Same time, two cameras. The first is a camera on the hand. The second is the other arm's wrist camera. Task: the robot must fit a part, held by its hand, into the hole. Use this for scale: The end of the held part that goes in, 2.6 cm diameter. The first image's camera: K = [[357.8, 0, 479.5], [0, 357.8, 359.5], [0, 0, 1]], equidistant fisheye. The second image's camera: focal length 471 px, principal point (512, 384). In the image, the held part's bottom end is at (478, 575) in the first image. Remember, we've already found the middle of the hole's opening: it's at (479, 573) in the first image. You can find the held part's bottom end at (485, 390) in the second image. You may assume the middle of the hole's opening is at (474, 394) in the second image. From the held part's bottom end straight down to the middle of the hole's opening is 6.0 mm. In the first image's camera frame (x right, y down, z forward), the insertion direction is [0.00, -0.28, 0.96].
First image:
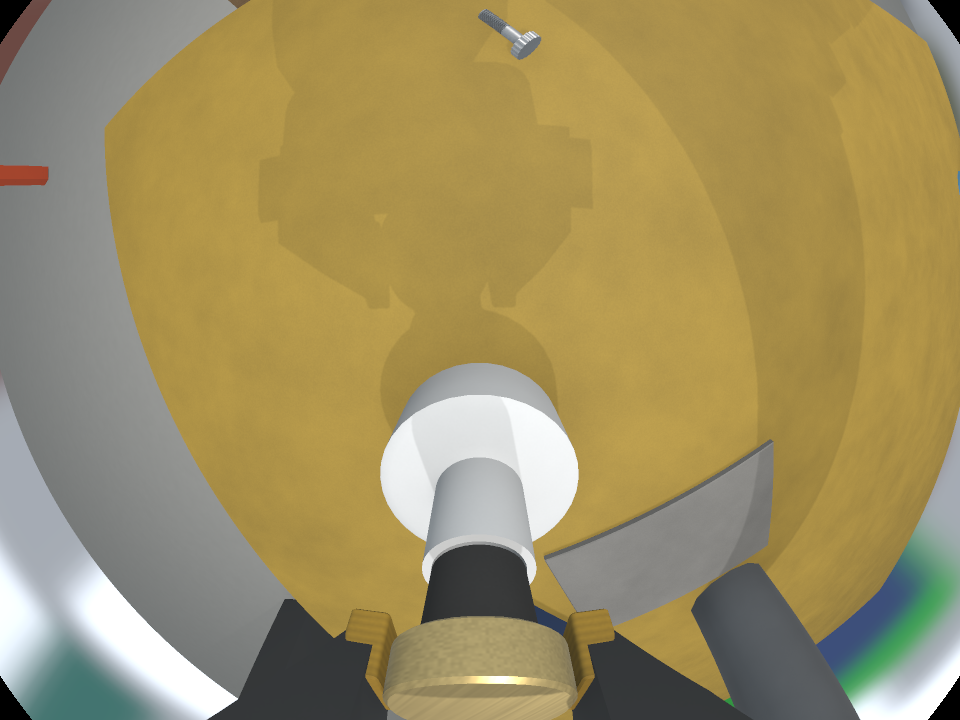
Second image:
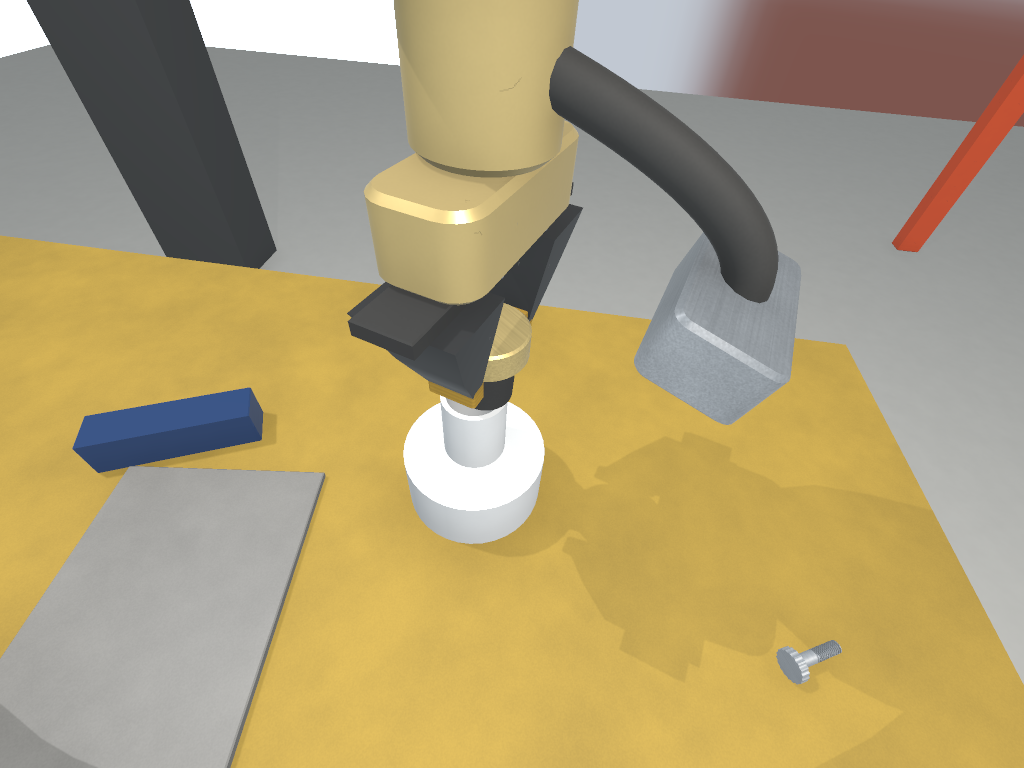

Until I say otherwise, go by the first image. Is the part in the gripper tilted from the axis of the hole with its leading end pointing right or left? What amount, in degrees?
Left, 1 degree
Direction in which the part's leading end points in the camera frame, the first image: [-0.01, -0.28, 0.96]

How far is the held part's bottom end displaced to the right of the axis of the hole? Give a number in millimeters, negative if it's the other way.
-0.1
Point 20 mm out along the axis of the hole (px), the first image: (479, 632)
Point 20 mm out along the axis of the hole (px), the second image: (473, 363)
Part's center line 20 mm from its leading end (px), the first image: (479, 641)

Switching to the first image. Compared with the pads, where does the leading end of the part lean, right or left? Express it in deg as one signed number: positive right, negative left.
-1
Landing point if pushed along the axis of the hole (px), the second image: (485, 399)
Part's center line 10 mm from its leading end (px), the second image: (486, 375)
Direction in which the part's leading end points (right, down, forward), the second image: [-0.05, 0.68, 0.73]
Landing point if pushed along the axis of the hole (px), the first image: (478, 559)

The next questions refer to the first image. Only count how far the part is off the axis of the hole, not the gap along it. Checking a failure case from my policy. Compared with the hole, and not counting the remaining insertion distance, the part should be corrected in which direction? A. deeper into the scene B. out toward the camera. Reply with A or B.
A
